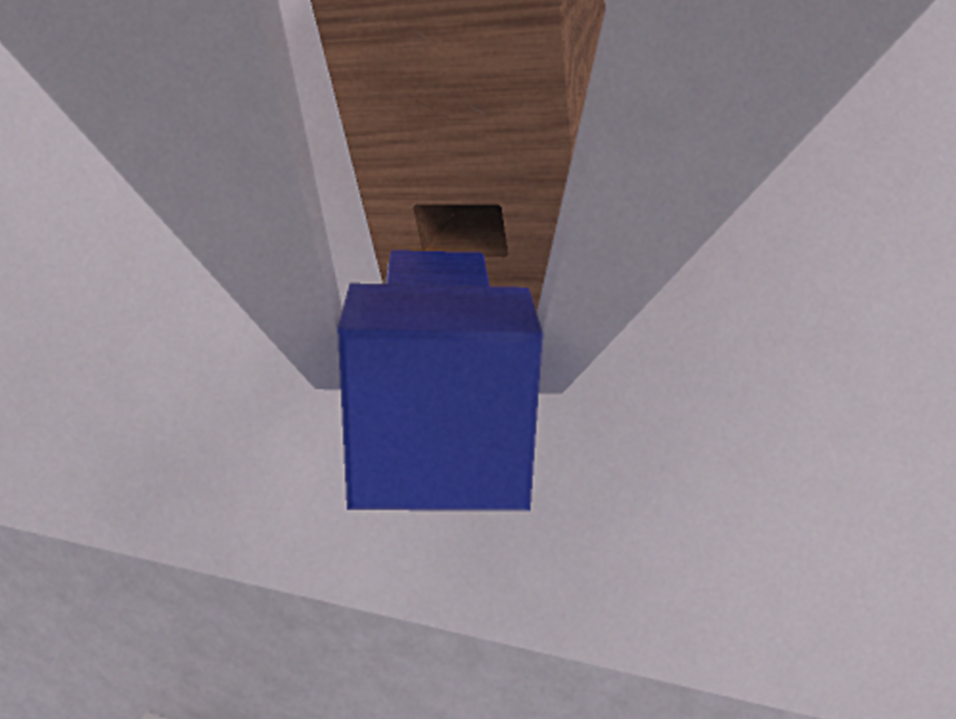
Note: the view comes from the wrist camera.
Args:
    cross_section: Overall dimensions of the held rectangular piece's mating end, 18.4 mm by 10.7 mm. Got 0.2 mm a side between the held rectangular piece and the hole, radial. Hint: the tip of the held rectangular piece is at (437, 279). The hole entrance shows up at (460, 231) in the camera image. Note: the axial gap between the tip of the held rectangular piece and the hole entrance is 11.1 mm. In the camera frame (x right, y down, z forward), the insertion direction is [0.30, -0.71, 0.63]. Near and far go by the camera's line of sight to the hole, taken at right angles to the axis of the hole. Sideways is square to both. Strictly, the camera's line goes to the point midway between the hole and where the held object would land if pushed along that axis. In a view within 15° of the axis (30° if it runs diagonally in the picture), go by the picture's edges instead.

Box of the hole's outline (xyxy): [412, 204, 508, 257]
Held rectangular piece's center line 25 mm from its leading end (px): (437, 318)
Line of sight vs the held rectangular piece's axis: 15.1°
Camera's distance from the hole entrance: 19.8 cm
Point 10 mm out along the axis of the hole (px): (444, 256)
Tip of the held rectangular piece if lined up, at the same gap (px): (442, 258)
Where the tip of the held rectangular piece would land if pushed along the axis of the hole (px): (455, 251)
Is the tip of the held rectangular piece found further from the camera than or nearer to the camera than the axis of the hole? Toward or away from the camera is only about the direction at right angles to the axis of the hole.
Further
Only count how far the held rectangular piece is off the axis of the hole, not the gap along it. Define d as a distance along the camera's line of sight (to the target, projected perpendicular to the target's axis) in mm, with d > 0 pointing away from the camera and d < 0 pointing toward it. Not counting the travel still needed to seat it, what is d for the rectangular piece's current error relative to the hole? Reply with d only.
4.7
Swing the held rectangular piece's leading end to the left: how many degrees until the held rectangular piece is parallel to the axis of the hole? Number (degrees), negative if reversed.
-8.5
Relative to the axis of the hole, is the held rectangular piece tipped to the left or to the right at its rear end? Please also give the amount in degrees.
8.5° right
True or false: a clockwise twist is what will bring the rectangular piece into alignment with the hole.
False
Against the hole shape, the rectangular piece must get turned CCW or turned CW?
CCW
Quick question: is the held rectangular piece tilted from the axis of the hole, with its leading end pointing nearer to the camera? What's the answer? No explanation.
No
